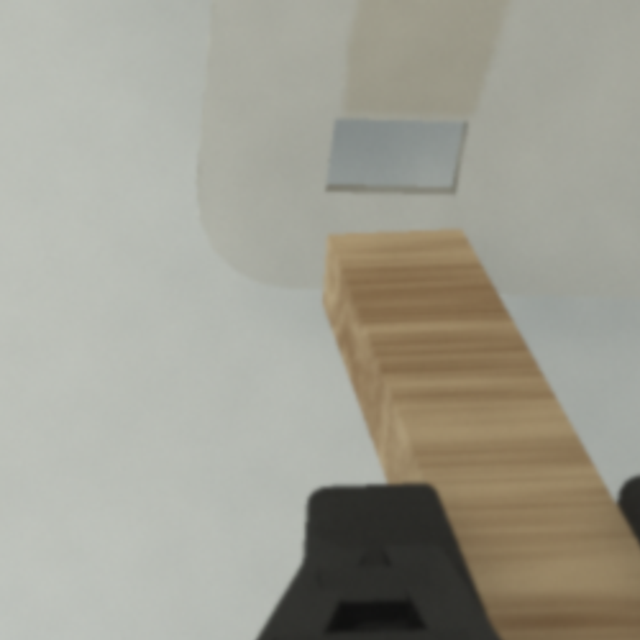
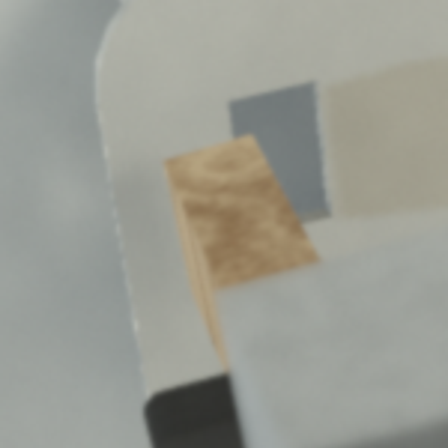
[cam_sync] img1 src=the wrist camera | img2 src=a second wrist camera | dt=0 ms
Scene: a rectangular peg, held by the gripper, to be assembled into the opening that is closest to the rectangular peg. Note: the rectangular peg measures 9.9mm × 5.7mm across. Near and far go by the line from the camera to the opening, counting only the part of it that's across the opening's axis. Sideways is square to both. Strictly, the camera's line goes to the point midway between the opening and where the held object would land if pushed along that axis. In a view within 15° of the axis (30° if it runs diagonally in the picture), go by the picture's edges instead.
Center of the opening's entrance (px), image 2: (280, 160)
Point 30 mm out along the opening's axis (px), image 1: (472, 338)
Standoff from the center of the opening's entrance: 0.76 cm
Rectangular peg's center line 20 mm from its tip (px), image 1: (448, 392)
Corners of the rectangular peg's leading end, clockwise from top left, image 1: (332, 237), (453, 232), (446, 291), (327, 295)
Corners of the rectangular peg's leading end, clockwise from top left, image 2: (169, 161), (244, 139), (268, 261), (195, 281)
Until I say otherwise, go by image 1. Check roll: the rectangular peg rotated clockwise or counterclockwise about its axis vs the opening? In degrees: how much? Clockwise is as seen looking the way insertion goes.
3 degrees counterclockwise
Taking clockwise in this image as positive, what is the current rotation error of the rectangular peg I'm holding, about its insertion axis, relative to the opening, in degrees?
-3°
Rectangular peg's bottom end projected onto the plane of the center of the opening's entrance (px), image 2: (198, 167)
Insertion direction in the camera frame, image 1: [0.04, -0.57, 0.82]
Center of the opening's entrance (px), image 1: (396, 157)
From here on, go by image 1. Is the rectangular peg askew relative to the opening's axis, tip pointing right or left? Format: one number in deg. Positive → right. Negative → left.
-2
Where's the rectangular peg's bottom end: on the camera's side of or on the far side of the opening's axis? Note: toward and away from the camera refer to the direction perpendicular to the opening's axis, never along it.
Far side
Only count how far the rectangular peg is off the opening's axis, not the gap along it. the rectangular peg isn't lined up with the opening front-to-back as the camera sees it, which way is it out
back, away from the camera
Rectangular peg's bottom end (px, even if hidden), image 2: (219, 212)
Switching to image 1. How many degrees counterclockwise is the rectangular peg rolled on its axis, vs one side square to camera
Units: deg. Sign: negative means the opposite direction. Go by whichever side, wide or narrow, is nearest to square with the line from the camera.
-26
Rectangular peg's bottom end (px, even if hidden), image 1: (390, 264)
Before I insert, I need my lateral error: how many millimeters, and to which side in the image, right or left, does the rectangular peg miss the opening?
3.2 mm, left
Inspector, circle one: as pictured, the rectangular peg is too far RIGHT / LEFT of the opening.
Left
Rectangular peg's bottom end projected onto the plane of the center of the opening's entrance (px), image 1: (375, 223)
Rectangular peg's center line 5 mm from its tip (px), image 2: (235, 246)
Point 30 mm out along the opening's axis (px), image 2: (397, 366)
